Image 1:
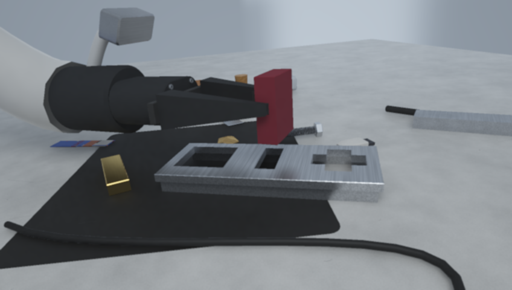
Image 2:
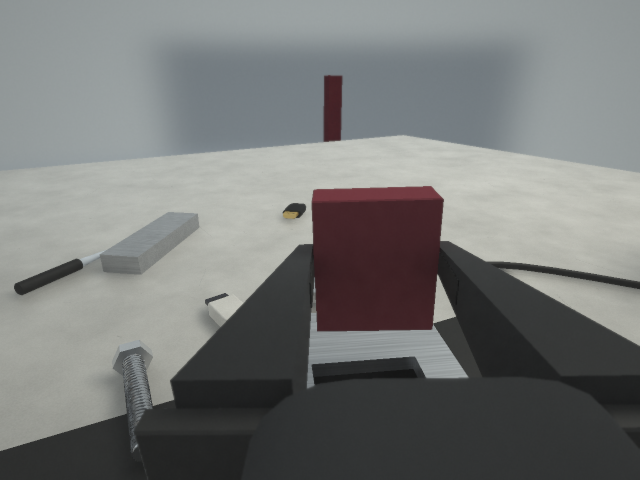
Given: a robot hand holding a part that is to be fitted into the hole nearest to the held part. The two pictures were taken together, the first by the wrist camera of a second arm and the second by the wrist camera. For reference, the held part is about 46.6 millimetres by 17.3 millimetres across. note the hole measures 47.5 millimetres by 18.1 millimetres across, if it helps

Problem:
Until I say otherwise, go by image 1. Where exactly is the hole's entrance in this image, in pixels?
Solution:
(269, 157)
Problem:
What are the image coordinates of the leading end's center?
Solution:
(276, 136)
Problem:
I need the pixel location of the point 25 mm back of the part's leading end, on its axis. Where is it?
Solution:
(275, 108)
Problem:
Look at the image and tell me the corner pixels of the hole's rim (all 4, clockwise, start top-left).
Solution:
(265, 148), (283, 148), (274, 169), (254, 168)
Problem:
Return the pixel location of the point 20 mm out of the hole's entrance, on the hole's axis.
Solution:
(268, 137)
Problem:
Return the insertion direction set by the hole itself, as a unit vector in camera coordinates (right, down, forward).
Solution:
[0.08, 0.93, 0.36]
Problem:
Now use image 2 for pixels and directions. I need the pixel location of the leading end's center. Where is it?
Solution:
(372, 319)
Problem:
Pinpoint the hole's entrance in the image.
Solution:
(368, 374)
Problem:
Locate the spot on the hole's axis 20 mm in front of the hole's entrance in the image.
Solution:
(370, 335)
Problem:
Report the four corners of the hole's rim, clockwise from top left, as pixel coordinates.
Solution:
(311, 364), (414, 356), (429, 384), (315, 394)
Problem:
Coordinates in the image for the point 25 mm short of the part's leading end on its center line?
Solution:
(373, 266)
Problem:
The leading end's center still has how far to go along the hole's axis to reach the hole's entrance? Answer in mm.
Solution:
22.0 mm
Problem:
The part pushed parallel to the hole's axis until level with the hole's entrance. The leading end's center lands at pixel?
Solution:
(369, 361)
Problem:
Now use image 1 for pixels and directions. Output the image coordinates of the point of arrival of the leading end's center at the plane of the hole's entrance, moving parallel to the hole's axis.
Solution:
(278, 159)
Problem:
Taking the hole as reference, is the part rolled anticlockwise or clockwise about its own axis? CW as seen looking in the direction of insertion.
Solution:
clockwise
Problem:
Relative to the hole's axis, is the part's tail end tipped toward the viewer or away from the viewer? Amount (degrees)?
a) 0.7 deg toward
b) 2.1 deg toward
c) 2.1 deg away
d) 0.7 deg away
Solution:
c
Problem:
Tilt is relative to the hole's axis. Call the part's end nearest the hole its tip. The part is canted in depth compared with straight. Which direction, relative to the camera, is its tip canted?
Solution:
Toward the camera
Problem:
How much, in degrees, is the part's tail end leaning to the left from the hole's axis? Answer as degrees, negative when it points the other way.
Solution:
-0.6
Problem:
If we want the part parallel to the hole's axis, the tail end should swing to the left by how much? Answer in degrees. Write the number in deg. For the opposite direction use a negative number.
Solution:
0.6
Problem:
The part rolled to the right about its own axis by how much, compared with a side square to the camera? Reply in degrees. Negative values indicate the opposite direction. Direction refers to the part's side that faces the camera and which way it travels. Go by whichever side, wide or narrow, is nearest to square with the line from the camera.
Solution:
-19.5
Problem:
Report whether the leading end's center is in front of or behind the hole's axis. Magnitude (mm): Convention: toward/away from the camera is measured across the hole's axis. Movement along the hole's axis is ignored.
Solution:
4.1 mm in front
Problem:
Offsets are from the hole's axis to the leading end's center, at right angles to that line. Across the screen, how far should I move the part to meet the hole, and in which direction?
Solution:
7.4 mm to the left
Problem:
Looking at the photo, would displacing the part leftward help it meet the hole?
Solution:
Yes
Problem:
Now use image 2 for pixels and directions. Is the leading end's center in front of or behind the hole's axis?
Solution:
behind
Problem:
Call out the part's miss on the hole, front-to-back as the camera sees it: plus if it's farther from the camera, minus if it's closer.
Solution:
+8.5 mm
